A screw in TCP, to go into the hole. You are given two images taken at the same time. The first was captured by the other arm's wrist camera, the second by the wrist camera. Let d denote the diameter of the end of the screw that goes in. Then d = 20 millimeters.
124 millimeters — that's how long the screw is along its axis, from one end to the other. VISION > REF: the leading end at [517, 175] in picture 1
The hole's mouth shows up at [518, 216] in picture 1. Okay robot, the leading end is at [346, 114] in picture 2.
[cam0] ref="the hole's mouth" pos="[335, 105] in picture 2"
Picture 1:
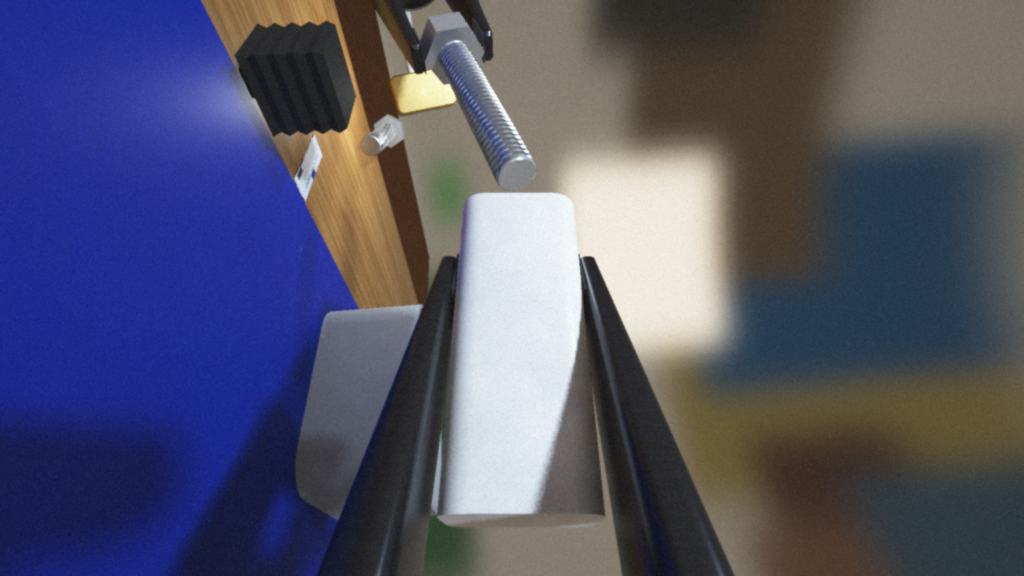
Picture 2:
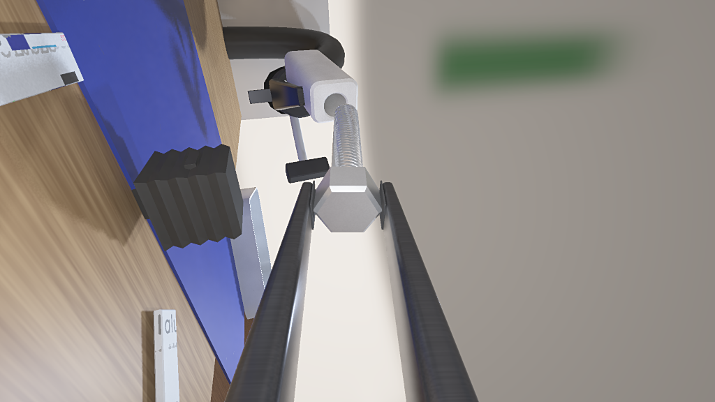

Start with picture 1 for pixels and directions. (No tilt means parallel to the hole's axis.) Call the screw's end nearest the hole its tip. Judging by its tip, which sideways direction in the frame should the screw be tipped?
Left
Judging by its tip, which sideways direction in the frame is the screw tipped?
Right
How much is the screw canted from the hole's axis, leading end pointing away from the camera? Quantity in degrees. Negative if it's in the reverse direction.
0.6
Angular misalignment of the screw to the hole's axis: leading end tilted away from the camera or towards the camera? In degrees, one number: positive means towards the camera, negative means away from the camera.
-0.6
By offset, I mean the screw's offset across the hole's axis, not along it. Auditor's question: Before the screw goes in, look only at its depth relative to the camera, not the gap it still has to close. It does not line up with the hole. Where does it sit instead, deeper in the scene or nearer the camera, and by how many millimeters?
Deeper in the scene, 2.5 mm
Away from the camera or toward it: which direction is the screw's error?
Away from the camera.
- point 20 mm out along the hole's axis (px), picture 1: [517, 182]
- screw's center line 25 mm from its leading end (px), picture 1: [499, 141]
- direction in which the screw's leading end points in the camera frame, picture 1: [0.34, 0.79, -0.51]
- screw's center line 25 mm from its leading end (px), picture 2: [346, 128]
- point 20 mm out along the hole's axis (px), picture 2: [343, 114]
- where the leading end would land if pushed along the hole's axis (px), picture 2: [335, 103]
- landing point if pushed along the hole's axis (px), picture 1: [517, 220]
